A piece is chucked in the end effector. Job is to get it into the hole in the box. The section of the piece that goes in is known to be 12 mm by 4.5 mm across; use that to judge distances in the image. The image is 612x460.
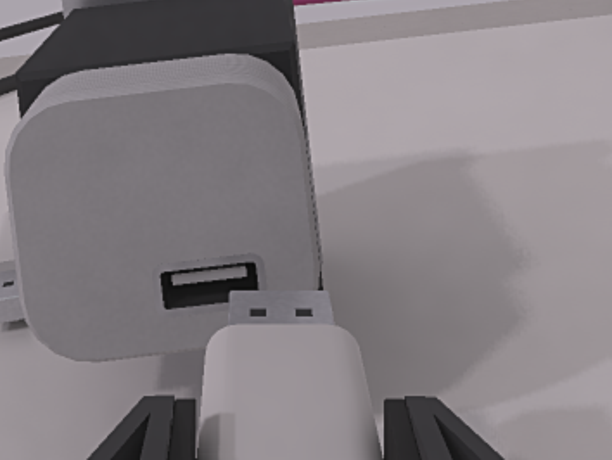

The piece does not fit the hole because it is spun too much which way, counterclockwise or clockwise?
clockwise
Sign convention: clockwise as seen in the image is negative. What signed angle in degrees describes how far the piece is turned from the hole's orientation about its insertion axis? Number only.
-7
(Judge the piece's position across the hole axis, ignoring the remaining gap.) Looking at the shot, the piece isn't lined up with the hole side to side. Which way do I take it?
Left
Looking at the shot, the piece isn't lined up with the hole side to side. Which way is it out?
Right
